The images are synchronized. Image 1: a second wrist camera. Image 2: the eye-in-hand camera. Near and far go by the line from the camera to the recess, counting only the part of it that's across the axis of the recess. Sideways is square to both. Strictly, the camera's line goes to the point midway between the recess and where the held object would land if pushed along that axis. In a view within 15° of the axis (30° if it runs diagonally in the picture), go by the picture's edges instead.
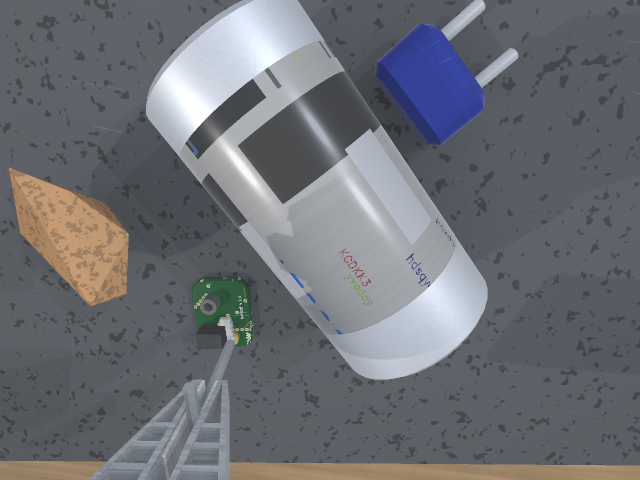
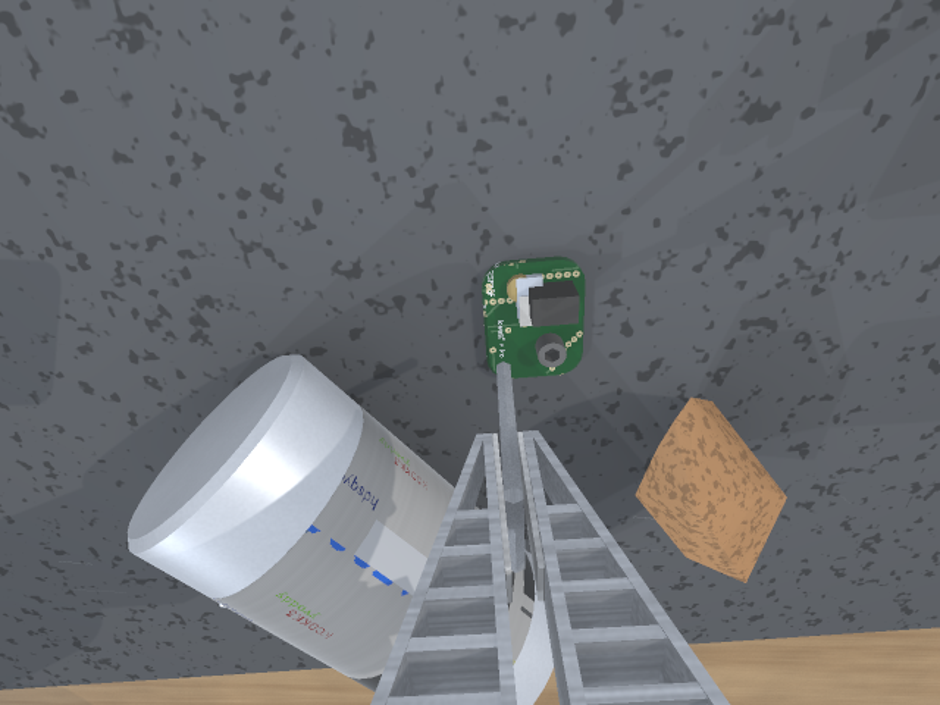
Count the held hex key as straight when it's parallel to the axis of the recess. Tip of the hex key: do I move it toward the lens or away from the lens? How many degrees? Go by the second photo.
Toward the lens, 2°

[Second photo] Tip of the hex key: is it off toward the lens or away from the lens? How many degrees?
Away from the lens, 2°

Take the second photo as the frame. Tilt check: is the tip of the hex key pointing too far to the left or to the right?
right

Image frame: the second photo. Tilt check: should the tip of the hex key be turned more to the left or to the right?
left

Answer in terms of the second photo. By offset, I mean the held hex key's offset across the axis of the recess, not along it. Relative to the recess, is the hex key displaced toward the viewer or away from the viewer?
Toward the viewer

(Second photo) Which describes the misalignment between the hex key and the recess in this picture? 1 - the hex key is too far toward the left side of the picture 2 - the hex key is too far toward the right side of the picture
1
